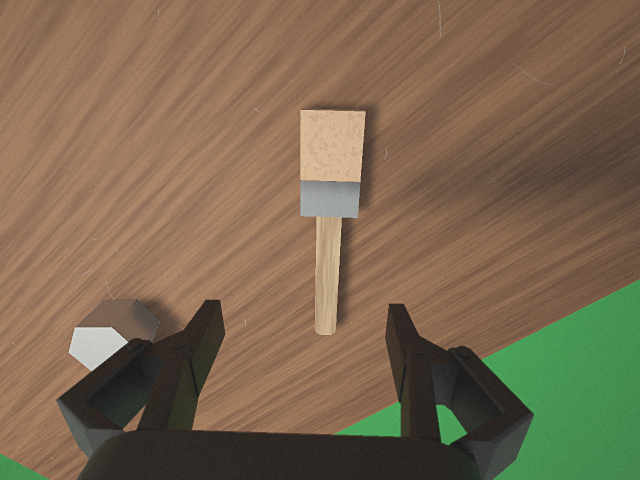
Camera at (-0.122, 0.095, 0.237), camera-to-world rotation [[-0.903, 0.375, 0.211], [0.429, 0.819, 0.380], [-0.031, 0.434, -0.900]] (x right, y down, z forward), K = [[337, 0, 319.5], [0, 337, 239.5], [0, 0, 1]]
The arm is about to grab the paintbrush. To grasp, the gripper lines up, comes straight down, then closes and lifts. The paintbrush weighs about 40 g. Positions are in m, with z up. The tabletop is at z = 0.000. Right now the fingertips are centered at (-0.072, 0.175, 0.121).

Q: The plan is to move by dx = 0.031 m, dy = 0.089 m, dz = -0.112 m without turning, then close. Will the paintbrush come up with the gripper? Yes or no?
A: Yes
